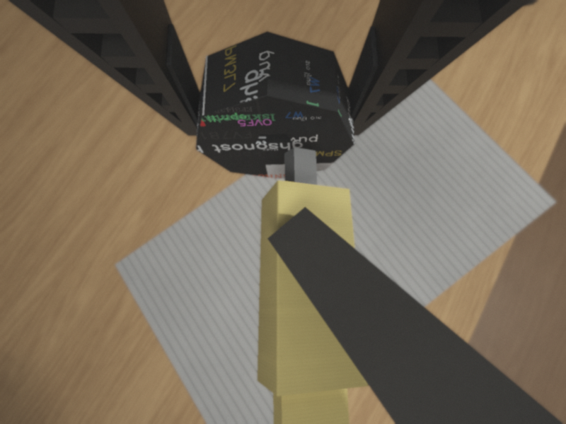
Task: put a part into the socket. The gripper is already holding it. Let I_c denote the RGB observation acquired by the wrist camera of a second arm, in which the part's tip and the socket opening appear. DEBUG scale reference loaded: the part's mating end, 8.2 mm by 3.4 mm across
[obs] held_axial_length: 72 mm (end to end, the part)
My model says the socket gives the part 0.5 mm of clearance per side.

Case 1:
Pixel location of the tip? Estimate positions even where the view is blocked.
(302, 151)
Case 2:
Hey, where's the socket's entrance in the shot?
(273, 138)
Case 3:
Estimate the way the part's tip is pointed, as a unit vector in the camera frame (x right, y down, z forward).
[-0.02, -0.96, 0.27]
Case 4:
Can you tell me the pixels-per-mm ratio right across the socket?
4.0
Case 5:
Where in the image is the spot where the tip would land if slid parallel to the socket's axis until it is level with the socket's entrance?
(301, 138)
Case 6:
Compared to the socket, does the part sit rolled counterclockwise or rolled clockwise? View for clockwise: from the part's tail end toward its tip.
Clockwise
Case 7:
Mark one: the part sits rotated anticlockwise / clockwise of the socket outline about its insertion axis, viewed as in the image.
clockwise
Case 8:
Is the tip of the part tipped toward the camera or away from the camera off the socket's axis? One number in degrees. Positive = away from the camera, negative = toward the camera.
0.0
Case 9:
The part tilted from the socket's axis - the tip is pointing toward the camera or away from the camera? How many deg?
0.0°
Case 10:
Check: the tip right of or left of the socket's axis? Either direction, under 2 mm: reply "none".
Right
